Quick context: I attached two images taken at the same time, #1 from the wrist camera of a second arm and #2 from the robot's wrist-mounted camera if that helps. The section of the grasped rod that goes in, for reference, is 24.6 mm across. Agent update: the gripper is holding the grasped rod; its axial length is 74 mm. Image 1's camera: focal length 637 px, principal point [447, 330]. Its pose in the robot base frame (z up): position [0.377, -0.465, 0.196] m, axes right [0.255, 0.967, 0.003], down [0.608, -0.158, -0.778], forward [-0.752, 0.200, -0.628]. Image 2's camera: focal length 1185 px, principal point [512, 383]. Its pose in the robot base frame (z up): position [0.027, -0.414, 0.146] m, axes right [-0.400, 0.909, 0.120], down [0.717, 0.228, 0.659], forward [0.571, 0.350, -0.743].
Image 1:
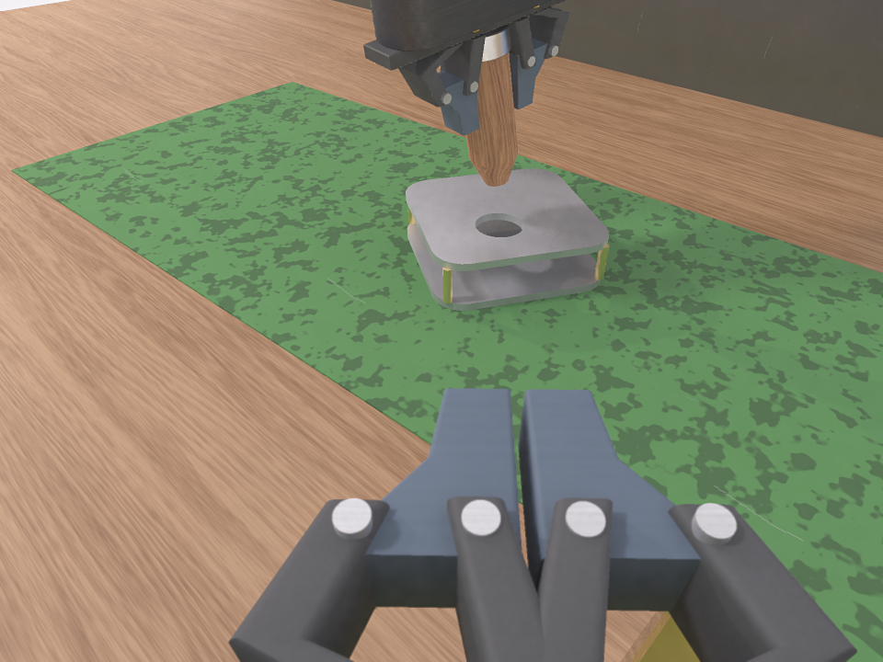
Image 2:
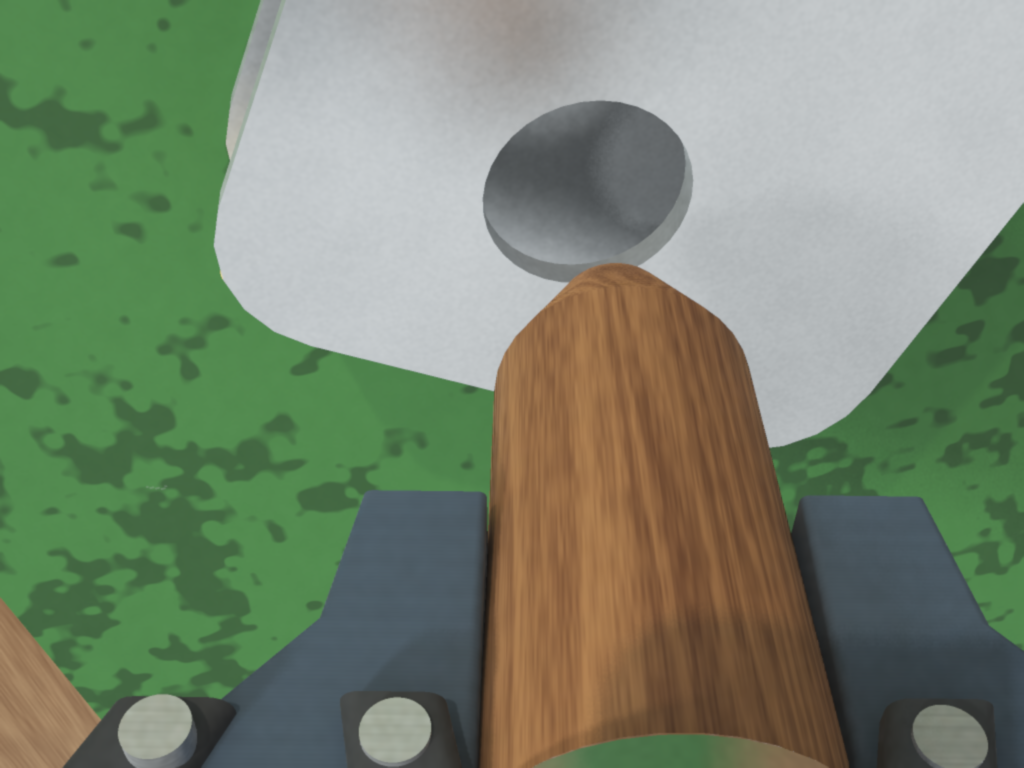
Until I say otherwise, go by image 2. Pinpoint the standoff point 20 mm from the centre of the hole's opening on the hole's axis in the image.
[618, 294]
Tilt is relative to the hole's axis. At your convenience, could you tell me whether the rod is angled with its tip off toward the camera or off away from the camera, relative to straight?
Away
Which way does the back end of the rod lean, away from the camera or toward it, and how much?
Toward the camera, 7.2 degrees.
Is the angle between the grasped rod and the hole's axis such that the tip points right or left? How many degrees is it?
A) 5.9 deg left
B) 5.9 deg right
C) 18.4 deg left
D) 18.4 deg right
B
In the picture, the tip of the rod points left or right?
right
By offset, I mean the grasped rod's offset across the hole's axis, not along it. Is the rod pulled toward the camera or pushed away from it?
pulled
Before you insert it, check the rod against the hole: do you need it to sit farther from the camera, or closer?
Farther
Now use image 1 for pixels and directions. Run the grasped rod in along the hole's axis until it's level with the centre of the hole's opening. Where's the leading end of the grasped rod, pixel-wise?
[494, 224]
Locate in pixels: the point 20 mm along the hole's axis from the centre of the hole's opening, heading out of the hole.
[501, 191]
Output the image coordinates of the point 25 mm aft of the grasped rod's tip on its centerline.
[491, 134]
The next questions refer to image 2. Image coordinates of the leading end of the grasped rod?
[613, 312]
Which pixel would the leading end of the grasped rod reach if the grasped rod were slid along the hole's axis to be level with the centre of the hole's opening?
[575, 183]
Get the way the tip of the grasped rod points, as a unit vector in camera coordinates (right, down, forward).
[0.01, -0.59, 0.80]
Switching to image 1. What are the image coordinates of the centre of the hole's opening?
[499, 224]
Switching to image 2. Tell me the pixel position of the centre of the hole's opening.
[588, 197]
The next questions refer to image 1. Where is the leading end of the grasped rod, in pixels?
[496, 180]
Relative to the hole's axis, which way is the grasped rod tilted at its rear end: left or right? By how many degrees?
9.2 deg left
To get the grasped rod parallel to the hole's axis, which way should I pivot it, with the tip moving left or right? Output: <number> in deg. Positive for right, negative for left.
-9.2
